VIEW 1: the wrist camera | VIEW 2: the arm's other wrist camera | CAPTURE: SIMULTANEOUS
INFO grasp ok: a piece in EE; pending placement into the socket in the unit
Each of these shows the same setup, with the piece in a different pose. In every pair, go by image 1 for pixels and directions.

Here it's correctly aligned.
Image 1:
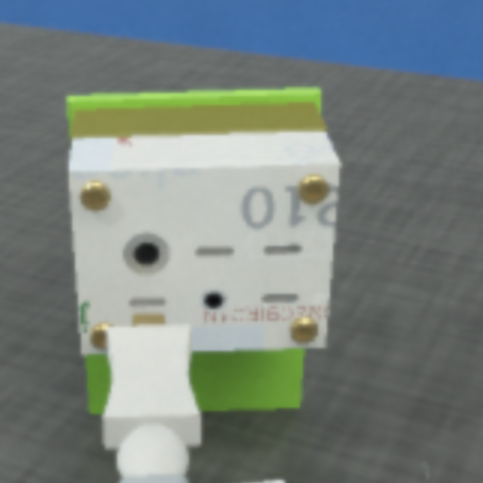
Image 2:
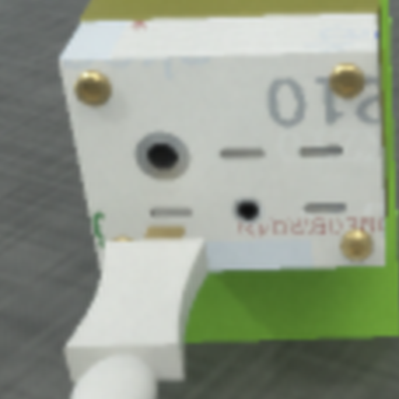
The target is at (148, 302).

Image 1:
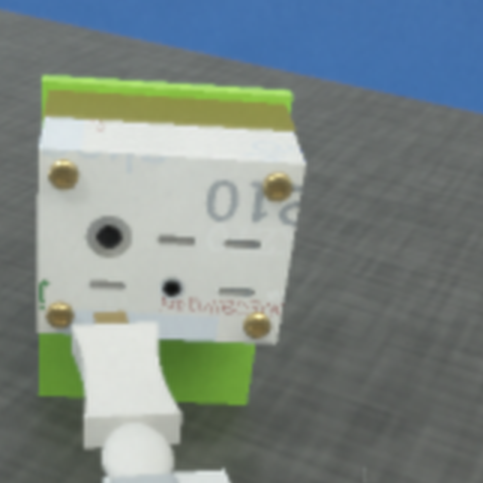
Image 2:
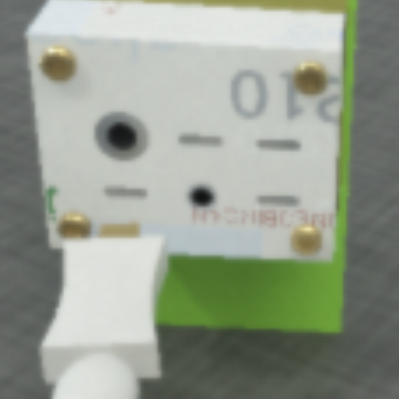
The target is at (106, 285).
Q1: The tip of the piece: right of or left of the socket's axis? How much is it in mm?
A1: Right, 1.0 mm
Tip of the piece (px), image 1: (110, 313)
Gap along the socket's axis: 10.8 mm

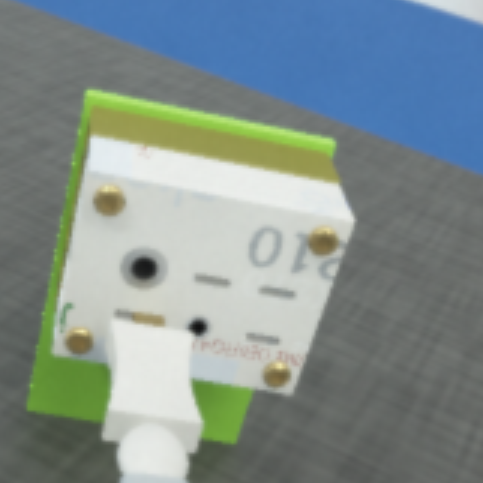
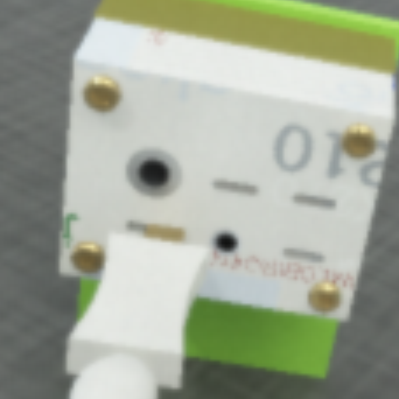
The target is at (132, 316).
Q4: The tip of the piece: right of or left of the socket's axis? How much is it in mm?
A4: Right, 3.6 mm
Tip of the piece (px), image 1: (148, 315)
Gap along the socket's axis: 0.2 mm

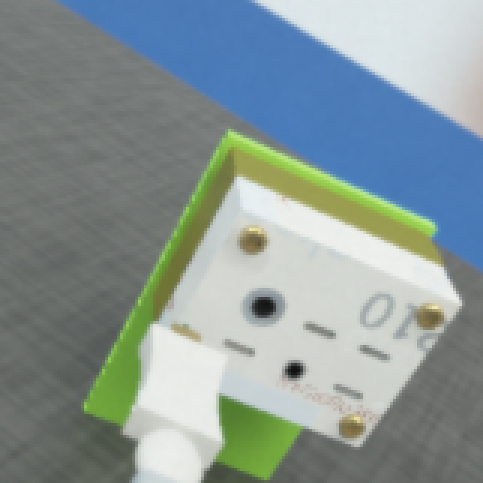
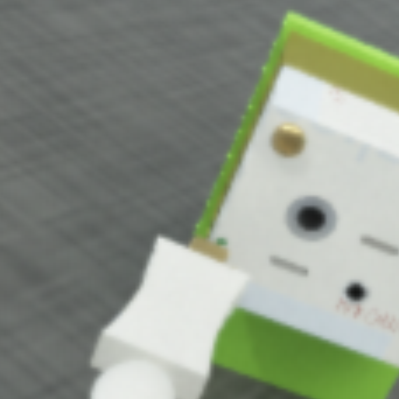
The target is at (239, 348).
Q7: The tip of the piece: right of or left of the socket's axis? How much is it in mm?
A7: Left, 11.8 mm
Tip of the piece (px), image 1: (186, 329)
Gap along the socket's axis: 10.4 mm
